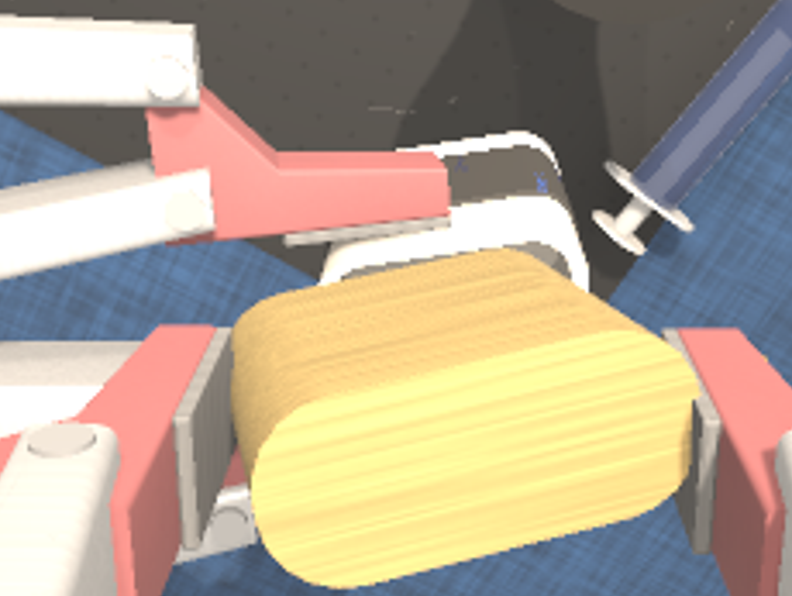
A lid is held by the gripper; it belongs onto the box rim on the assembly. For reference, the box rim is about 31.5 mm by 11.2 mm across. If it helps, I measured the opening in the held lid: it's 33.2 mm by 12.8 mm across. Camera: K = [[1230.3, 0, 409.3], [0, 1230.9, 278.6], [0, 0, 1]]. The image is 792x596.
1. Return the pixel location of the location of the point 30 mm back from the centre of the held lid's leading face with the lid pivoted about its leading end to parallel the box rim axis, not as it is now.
(384, 481)

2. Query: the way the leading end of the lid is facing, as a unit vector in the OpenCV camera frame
[-0.21, -0.21, 0.95]

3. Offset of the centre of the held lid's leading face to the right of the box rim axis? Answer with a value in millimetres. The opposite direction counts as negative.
-5.5

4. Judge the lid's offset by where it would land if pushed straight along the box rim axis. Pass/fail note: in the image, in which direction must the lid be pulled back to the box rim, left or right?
Right

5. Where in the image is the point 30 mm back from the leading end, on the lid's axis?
(473, 443)

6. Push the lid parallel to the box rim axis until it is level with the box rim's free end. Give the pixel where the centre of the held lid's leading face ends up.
(403, 295)

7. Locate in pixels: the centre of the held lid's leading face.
(398, 344)

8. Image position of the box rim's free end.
(451, 294)

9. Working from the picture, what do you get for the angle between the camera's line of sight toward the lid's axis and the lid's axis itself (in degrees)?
19 degrees

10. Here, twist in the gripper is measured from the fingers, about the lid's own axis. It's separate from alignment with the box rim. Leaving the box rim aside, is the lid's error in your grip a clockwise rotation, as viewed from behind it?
No

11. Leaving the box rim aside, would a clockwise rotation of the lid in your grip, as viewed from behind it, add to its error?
No

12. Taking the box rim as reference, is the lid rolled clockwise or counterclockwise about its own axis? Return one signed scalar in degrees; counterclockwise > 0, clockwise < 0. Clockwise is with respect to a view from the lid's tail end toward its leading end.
0

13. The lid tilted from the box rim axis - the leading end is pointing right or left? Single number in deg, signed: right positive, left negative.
-14

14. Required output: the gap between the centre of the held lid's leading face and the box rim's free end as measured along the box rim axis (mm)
15.2 mm

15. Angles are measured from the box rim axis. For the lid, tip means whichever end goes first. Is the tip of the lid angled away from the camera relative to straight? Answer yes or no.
yes

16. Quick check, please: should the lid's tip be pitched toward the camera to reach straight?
Yes

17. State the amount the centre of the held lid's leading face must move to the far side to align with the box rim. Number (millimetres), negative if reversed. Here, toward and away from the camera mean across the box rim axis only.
-0.4
